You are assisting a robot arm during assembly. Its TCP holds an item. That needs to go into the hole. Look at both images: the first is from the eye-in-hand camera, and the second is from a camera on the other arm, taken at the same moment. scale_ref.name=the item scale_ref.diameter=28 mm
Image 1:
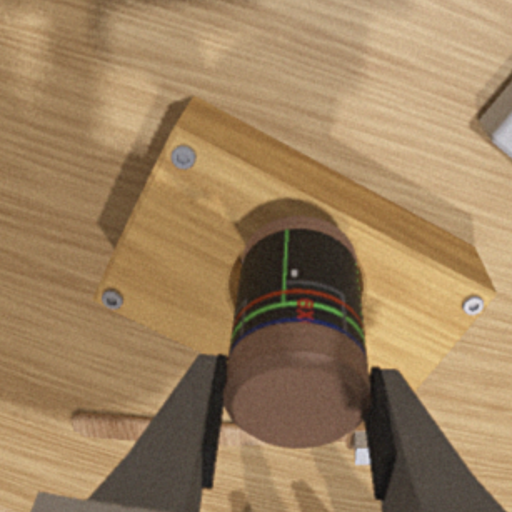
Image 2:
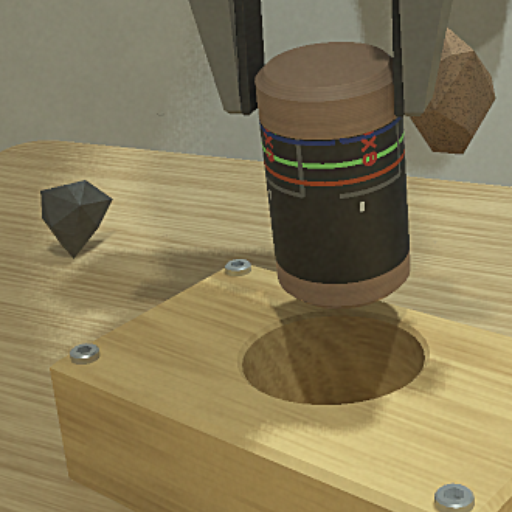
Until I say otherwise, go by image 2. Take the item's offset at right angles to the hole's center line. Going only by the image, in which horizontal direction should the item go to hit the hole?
Leftward
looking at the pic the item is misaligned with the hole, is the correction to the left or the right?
to the left
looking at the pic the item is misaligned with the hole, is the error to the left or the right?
to the right
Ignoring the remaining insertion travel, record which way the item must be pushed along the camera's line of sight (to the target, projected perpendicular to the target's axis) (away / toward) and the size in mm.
Toward, 15 mm
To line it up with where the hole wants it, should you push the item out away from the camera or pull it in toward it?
Pull in
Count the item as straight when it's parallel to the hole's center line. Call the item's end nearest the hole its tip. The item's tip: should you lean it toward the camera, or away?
toward
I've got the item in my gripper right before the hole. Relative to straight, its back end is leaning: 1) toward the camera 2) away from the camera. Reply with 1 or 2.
1
